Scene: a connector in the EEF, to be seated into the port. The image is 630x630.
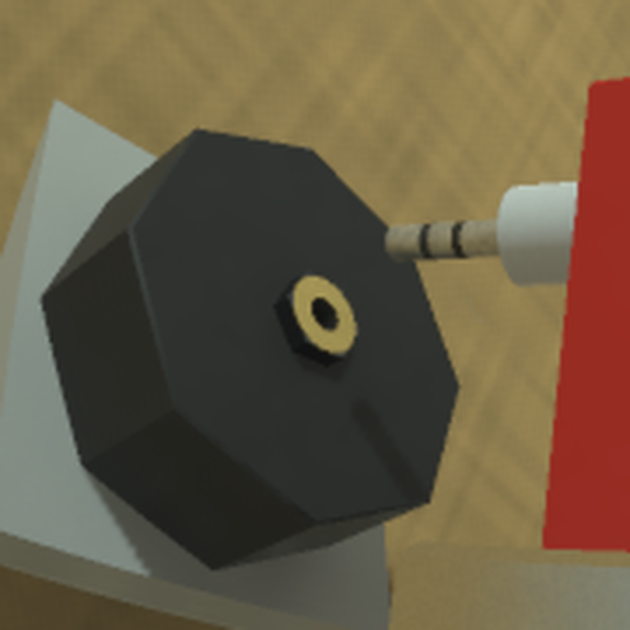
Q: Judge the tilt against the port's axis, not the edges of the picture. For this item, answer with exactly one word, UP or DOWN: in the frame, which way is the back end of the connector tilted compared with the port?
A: DOWN
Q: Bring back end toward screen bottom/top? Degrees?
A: Toward screen top, 23.7°
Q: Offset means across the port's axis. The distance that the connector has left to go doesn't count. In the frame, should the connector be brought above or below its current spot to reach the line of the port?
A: Below
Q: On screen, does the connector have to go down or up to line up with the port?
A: Down
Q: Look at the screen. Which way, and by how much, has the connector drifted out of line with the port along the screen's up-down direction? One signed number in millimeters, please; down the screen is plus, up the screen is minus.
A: -3 mm
